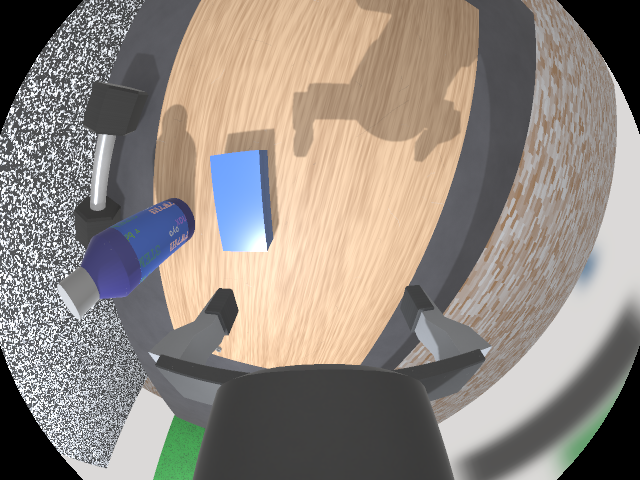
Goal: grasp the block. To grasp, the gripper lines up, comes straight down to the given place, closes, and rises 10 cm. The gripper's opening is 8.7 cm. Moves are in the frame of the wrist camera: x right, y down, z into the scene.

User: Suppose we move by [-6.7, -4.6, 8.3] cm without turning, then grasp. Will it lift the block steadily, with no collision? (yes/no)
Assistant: yes

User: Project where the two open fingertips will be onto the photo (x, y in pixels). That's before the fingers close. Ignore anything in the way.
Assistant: [206, 224] and [293, 221]

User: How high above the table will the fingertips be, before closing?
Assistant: 2.1 cm
